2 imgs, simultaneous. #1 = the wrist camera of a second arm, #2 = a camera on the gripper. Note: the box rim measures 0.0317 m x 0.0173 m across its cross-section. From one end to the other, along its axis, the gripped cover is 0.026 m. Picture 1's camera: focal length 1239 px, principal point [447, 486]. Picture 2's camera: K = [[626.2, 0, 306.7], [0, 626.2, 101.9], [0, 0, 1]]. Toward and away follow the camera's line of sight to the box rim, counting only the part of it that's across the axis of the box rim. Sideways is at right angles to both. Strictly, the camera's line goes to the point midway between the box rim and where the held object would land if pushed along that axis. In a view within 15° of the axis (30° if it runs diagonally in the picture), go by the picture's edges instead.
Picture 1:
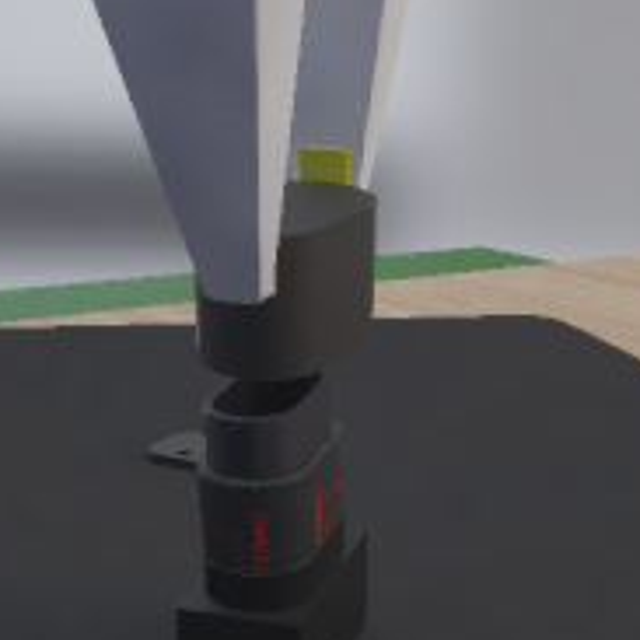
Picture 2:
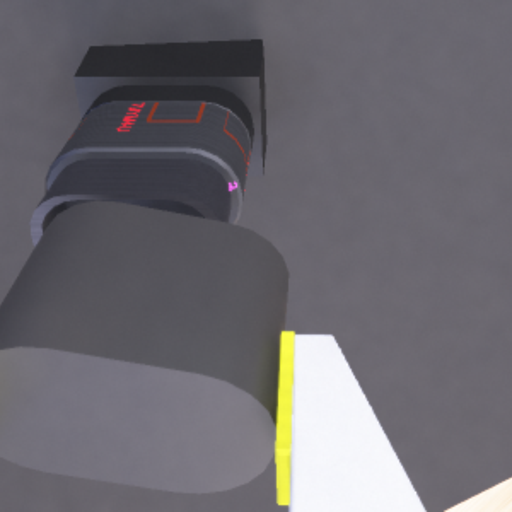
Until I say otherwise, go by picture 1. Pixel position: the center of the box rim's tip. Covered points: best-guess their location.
[268, 389]
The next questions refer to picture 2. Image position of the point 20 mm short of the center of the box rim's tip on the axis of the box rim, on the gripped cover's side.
[90, 331]
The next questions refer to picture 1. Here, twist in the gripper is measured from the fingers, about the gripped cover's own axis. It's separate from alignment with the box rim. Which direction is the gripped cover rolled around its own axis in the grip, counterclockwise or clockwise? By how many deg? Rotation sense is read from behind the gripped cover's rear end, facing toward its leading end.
Clockwise, 12°
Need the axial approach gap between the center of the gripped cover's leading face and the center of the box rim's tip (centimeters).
0.6 cm
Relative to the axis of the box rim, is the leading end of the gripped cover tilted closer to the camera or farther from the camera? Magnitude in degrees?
Farther, 3°
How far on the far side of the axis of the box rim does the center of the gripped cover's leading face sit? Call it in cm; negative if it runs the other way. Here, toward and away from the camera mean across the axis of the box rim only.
0.7
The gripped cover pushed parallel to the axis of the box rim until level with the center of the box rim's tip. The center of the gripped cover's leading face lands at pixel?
[289, 375]
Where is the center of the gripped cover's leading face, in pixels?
[287, 343]
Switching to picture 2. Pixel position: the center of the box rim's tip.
[127, 238]
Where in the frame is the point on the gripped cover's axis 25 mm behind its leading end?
[120, 418]
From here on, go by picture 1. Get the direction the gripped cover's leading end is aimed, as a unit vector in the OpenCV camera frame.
[-0.06, 0.88, 0.47]
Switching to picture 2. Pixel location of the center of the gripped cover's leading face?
[166, 270]
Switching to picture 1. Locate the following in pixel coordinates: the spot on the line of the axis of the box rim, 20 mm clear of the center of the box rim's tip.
[263, 283]
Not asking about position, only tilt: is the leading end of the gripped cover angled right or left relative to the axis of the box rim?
Left
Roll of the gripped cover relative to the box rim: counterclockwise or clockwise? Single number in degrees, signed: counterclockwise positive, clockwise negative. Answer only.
-12
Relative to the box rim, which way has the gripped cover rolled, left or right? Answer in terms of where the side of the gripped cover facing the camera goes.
Left
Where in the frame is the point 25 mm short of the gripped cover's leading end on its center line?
[287, 211]
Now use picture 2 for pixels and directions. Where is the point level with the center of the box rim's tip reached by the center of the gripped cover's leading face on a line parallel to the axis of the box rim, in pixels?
[174, 243]
